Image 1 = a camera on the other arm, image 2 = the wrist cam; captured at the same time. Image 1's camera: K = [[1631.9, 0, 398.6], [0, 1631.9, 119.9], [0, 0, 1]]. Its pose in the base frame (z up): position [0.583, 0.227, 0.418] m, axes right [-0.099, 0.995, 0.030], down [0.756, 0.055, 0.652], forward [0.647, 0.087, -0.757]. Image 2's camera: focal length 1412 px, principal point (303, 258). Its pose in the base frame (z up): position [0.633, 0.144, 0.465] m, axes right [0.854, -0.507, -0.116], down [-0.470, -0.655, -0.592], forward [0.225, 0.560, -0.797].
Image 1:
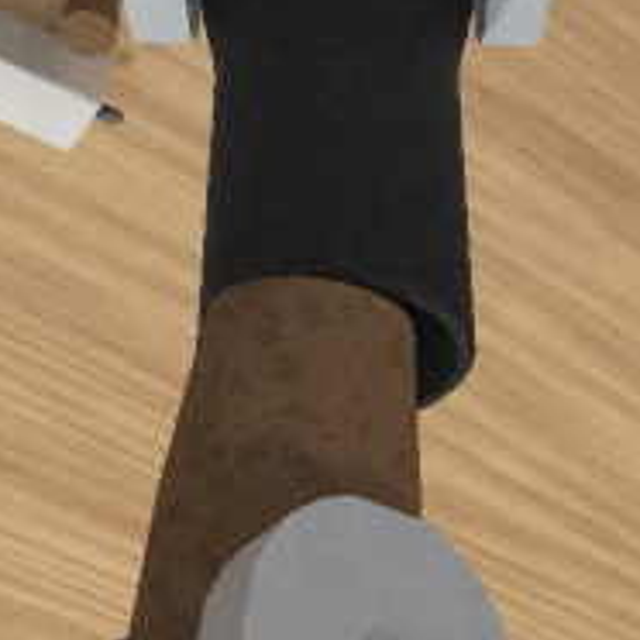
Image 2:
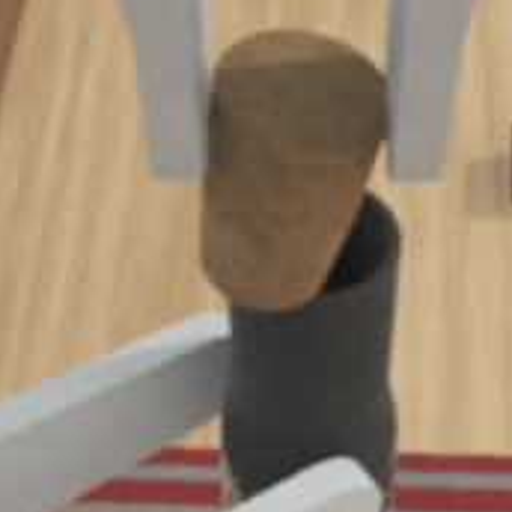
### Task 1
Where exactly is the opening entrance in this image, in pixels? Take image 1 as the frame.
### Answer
(336, 358)

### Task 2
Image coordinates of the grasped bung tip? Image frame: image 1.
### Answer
(310, 324)

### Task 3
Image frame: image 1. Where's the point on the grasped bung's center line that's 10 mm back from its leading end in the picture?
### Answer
(294, 468)

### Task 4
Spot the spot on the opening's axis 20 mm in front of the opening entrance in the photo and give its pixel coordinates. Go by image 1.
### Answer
(335, 630)

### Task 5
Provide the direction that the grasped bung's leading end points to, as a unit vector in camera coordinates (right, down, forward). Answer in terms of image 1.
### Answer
[0.07, -0.84, 0.54]

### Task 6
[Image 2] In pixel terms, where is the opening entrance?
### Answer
(313, 235)

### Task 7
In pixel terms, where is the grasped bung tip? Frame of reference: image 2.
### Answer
(262, 260)

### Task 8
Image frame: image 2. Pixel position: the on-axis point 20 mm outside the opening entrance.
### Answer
(316, 101)

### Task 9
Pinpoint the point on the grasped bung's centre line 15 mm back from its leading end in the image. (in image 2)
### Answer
(286, 162)

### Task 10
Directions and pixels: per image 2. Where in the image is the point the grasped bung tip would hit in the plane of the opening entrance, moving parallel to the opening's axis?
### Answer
(263, 275)

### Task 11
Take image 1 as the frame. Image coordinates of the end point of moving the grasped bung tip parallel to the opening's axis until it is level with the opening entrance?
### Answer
(310, 295)

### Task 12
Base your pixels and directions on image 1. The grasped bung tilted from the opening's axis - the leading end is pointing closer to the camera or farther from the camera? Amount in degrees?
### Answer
8° closer

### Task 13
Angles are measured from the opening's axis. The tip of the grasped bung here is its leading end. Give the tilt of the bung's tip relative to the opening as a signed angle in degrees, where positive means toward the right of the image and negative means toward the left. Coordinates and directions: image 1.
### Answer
+5°

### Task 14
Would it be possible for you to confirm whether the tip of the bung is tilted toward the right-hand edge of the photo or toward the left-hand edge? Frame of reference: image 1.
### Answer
It is tilted toward the right-hand edge.

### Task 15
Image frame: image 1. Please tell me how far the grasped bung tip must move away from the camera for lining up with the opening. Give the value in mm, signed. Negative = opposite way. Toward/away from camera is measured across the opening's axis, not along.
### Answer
8

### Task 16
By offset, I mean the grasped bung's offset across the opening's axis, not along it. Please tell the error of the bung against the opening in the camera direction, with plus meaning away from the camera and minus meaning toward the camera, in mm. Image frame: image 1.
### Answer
-8 mm
